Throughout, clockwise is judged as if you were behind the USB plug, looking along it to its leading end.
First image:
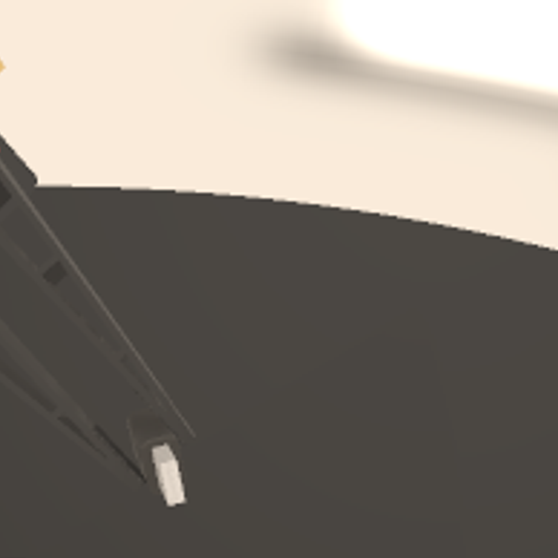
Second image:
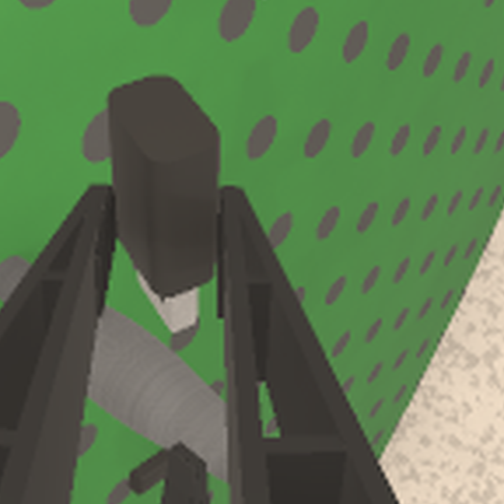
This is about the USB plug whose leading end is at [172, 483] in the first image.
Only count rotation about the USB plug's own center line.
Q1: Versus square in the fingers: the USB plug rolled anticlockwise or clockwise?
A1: Anticlockwise

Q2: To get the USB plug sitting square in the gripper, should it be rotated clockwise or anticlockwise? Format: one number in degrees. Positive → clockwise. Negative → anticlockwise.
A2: +29
